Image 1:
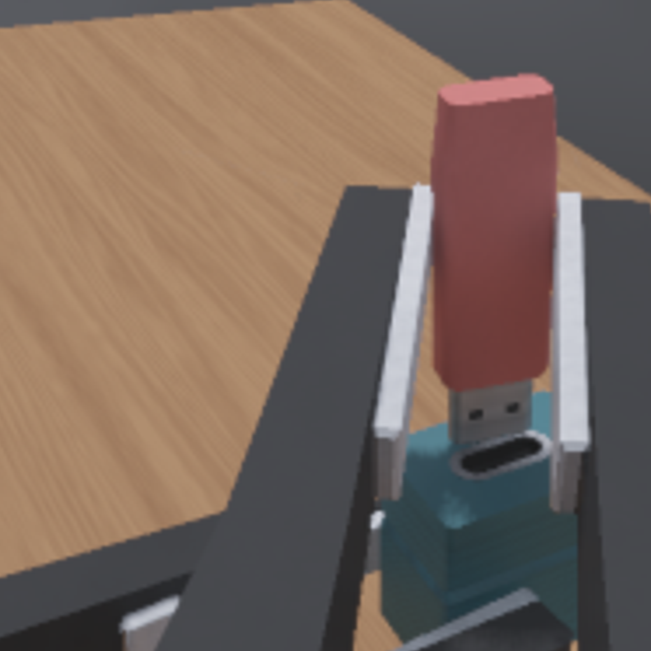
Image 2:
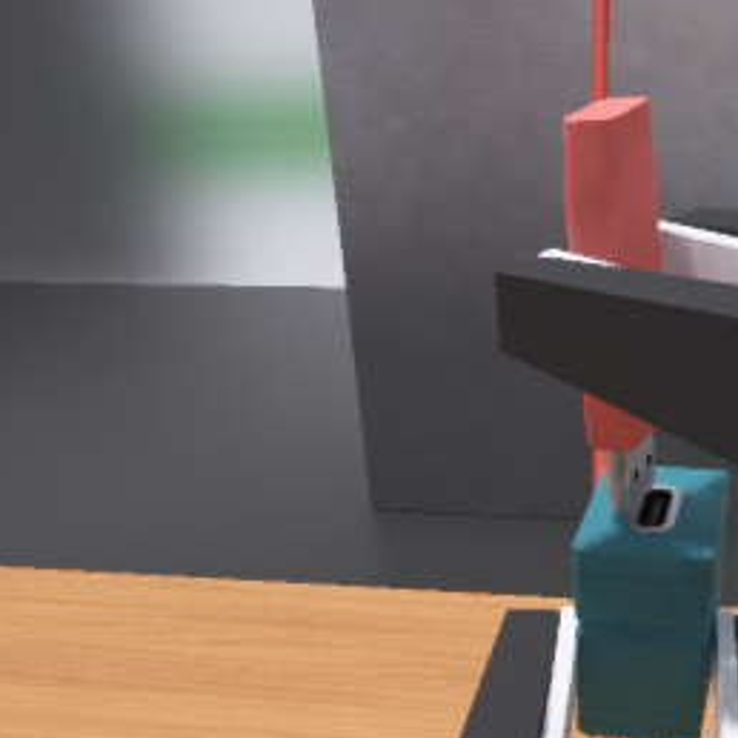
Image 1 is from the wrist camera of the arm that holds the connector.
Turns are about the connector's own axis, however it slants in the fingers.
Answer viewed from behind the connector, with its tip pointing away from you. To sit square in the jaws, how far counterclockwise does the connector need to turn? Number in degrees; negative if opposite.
-21

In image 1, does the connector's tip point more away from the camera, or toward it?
Away

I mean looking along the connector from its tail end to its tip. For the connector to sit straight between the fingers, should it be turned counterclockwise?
No

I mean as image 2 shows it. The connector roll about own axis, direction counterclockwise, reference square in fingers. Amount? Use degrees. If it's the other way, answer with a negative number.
21
